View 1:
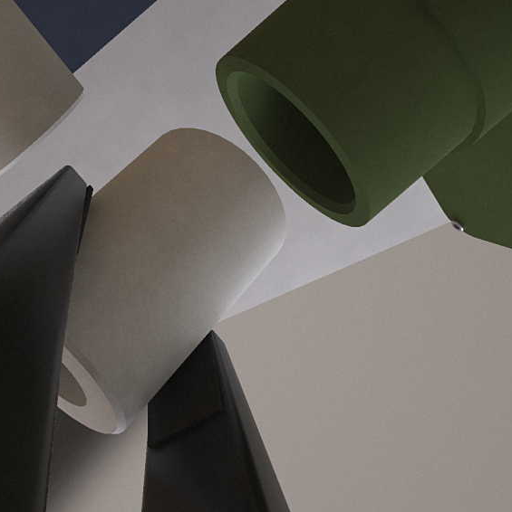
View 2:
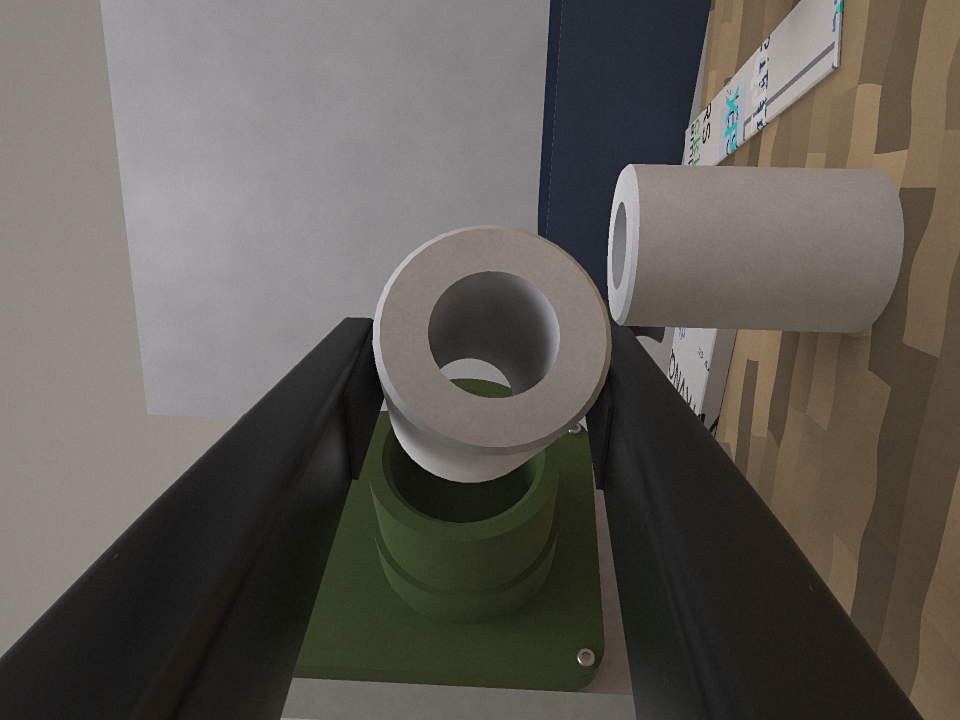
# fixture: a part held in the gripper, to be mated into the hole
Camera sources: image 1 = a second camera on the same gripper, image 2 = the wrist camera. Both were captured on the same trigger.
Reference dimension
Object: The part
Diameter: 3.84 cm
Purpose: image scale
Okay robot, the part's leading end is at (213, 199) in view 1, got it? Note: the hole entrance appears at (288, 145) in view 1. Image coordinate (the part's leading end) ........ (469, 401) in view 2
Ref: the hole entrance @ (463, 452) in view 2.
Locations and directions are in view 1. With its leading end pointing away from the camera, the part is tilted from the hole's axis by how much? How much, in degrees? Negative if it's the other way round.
28

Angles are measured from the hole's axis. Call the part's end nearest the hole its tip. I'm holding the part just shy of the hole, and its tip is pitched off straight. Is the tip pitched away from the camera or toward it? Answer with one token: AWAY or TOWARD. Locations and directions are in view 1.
AWAY

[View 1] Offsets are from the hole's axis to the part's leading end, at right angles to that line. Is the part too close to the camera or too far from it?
Too close

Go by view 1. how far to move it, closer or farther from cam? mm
farther, 0.7 mm

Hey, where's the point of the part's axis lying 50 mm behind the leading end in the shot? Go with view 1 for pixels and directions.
(68, 345)

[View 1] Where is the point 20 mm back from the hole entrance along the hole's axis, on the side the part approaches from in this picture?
(222, 202)

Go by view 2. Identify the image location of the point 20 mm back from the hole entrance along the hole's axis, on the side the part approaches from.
(461, 404)

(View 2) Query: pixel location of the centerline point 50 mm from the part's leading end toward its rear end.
(490, 344)

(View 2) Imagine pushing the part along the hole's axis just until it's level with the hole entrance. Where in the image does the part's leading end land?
(471, 452)

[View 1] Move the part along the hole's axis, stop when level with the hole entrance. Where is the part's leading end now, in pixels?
(283, 138)
